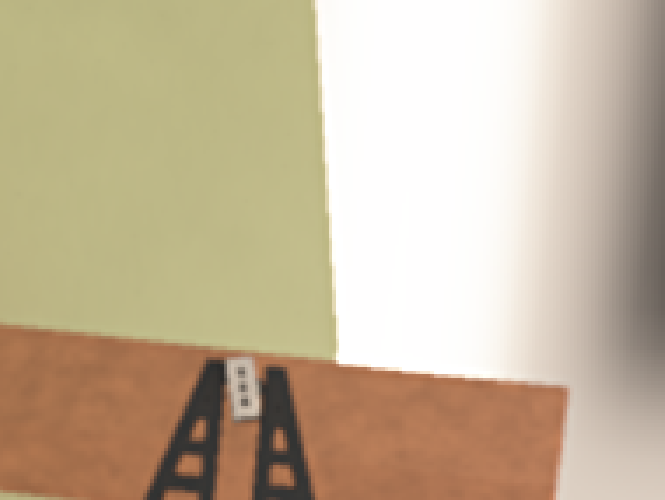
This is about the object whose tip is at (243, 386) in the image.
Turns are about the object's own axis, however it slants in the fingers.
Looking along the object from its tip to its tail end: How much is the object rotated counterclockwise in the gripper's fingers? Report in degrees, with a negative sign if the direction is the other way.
13
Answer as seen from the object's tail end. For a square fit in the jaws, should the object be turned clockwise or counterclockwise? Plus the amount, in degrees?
13° counterclockwise
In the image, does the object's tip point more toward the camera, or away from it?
Toward
